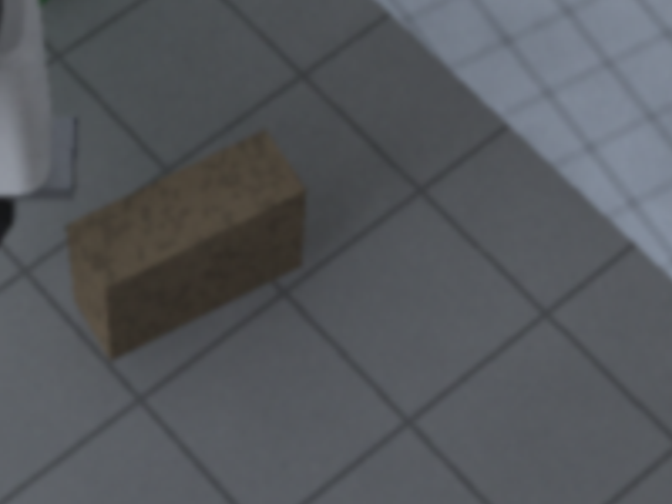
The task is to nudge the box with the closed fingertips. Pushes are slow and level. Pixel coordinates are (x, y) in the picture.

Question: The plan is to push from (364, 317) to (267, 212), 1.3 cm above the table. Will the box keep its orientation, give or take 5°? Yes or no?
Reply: No
